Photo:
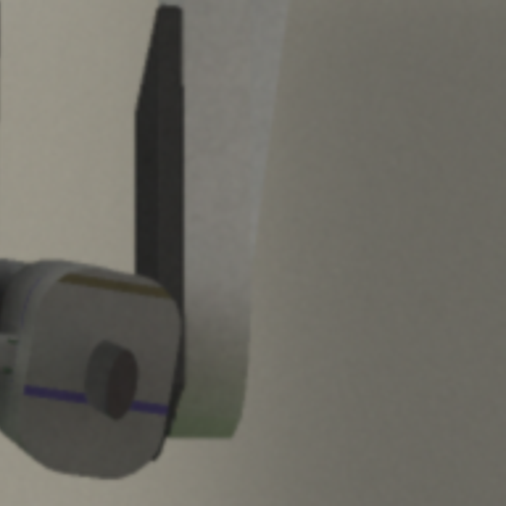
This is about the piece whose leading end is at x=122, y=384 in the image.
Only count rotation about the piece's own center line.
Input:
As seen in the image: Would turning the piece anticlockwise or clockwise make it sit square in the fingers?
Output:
anticlockwise
